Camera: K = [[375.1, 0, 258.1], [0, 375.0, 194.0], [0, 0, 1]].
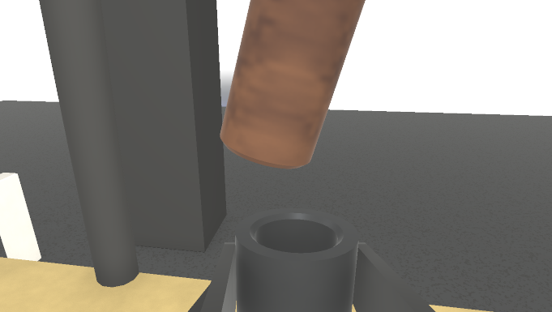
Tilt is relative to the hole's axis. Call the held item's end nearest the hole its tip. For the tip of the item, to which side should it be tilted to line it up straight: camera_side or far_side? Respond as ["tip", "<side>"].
["tip", "camera_side"]
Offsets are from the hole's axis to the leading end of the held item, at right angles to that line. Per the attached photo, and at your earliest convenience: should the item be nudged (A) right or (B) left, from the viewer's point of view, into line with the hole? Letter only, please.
A
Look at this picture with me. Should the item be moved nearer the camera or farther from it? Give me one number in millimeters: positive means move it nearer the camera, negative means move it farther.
-13 mm
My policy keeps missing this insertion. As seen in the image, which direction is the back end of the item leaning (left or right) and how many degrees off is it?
Right, 15 degrees
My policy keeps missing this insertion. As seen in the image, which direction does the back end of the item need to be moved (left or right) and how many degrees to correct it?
Left, 15 degrees
